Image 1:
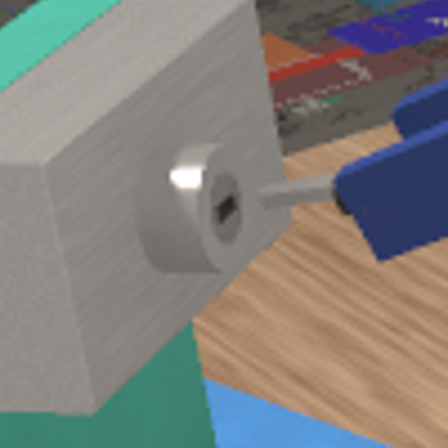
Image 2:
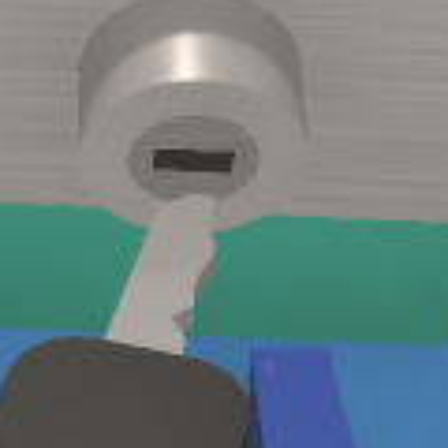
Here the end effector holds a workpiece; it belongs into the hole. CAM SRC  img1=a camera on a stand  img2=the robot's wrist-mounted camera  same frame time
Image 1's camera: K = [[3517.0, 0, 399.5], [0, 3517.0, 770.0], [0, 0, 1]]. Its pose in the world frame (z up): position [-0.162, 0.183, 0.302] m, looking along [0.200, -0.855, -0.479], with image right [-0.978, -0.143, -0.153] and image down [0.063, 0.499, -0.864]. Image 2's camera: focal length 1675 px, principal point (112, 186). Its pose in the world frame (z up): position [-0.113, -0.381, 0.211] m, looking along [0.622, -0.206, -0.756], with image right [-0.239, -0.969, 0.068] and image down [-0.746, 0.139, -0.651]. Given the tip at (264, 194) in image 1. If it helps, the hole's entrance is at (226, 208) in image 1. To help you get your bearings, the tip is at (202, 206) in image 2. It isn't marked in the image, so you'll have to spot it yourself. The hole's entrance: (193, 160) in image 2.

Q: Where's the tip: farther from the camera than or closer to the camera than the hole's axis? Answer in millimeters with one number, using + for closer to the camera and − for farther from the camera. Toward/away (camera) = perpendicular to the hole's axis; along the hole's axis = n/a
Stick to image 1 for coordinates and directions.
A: +1
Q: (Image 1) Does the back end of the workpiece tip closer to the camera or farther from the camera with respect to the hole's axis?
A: closer
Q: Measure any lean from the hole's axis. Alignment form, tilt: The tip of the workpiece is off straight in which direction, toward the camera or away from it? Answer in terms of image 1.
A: The tip is off straight by 19° away from the camera.
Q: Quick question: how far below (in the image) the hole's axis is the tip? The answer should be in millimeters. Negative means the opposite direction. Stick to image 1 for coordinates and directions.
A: -2
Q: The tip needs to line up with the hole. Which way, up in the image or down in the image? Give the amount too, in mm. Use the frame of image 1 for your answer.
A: 2 mm down
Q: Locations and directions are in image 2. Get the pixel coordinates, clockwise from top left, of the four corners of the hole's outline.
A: (154, 148), (235, 151), (231, 173), (152, 169)
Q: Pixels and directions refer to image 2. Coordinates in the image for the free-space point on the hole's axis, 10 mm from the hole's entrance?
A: (196, 236)
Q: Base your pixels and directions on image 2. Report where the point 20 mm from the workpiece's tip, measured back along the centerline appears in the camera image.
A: (154, 336)
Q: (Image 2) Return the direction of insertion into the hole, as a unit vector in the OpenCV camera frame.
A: [0.00, -0.76, 0.65]
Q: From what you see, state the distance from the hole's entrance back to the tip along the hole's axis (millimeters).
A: 8
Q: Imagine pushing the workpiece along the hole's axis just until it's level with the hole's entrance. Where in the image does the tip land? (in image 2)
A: (200, 144)
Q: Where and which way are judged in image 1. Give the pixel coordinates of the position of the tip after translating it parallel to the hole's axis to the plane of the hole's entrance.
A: (224, 195)
